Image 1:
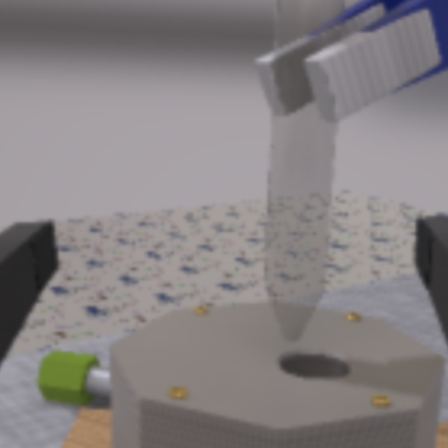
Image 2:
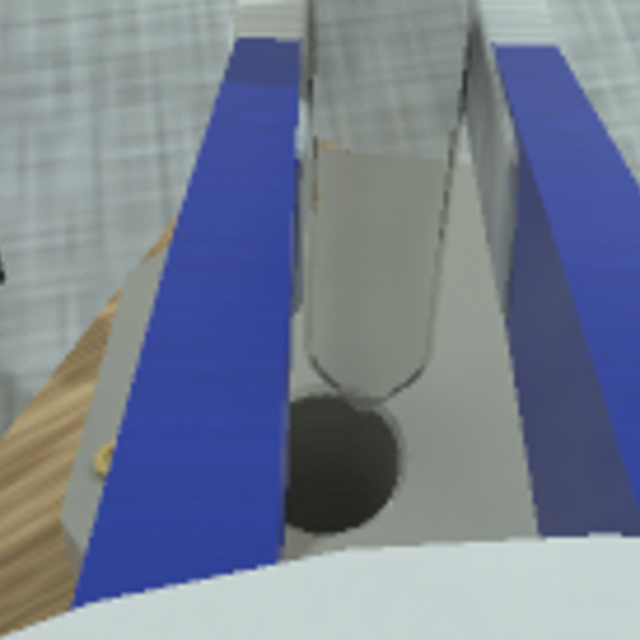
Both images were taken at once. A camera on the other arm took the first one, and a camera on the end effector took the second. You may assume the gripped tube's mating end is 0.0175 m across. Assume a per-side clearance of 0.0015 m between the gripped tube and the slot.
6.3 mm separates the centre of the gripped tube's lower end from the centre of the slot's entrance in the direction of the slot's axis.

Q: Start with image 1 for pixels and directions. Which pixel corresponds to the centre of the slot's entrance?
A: (315, 363)

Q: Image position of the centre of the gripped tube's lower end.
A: (291, 339)

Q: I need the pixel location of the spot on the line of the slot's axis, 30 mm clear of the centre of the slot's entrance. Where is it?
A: (322, 262)

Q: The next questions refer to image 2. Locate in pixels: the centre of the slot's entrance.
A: (326, 457)

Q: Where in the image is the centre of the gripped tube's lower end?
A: (364, 397)

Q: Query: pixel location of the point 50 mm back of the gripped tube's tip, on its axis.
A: (380, 176)

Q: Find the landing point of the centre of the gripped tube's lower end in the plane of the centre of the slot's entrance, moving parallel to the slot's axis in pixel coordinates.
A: (364, 422)

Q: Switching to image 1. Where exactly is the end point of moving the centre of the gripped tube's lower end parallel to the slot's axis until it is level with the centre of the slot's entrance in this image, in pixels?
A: (290, 359)

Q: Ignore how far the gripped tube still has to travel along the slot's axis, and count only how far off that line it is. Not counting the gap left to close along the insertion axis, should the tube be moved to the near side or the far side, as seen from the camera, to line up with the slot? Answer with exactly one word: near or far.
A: near

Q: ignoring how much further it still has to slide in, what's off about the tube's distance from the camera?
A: it's too far

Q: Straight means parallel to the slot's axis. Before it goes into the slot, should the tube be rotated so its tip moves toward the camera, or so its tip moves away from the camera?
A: It should be rotated so its tip moves away from the camera.

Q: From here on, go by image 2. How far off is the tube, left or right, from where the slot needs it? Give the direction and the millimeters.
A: 5 mm right

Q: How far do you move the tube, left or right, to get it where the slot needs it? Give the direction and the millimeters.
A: 5 mm left
